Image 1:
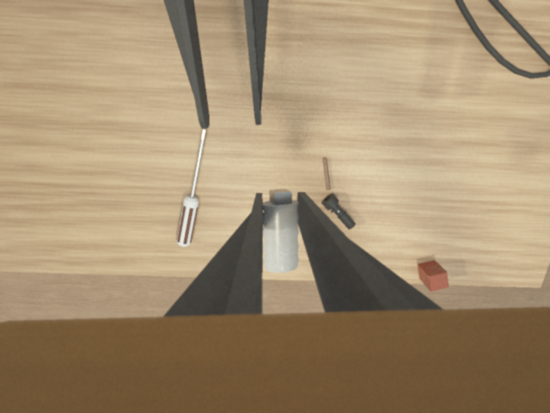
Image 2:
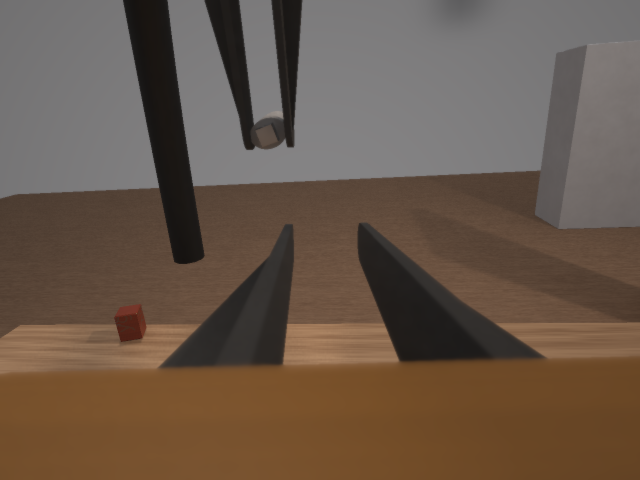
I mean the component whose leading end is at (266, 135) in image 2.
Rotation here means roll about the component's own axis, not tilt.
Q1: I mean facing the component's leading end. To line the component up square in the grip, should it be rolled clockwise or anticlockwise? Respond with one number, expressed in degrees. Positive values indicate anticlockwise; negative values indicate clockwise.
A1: -17
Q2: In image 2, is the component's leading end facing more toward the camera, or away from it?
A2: toward
